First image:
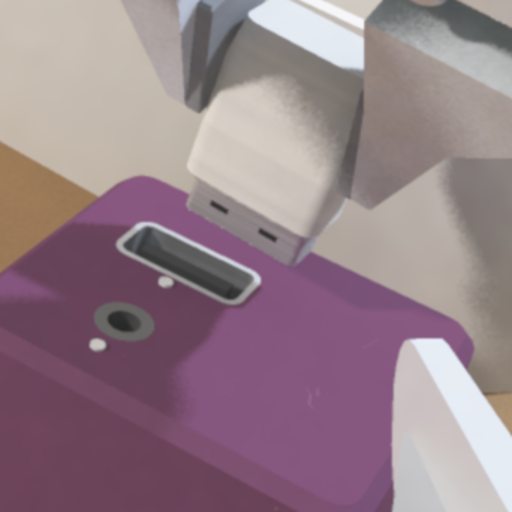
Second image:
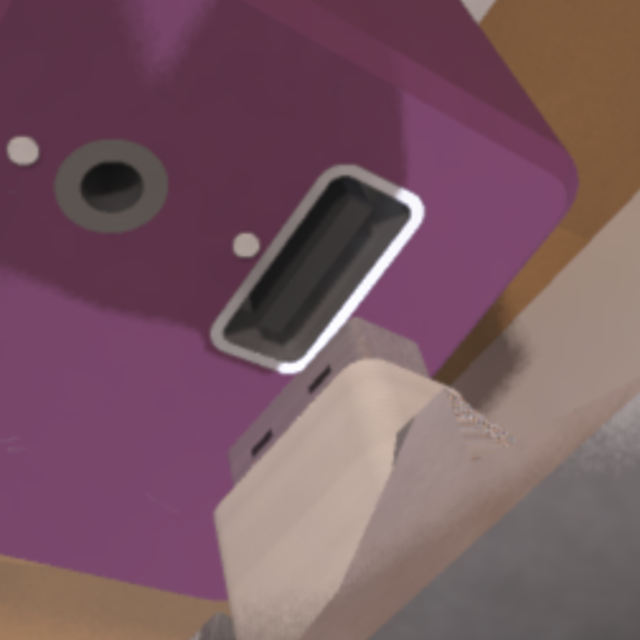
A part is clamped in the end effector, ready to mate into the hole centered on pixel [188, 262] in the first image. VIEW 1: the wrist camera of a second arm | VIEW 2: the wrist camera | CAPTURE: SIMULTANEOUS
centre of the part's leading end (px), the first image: (249, 227)
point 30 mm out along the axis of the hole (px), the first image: (238, 78)
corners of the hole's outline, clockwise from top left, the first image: (119, 246), (146, 223), (257, 277), (232, 303)
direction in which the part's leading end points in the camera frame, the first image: [-0.27, 0.78, 0.56]
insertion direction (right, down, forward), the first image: [-0.20, 0.82, 0.54]
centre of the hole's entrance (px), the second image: (316, 273)
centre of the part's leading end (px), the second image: (321, 400)
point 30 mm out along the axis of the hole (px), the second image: (419, 535)
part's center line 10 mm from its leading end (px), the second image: (346, 492)
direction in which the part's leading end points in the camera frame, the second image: [-0.29, -0.69, 0.66]
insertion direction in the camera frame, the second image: [-0.33, -0.64, 0.69]
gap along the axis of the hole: 8 mm
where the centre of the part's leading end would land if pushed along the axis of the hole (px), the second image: (299, 338)
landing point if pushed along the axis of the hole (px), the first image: (235, 273)
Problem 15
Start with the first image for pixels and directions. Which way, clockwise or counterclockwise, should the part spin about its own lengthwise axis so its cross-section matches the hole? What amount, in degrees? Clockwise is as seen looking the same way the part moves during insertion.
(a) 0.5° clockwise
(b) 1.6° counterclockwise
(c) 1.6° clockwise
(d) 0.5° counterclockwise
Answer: b
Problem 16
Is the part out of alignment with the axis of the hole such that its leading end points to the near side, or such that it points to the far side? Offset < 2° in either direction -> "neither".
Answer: neither
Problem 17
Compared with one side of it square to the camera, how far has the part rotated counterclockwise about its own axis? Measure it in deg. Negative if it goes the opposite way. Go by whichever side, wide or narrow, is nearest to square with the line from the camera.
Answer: -15.7
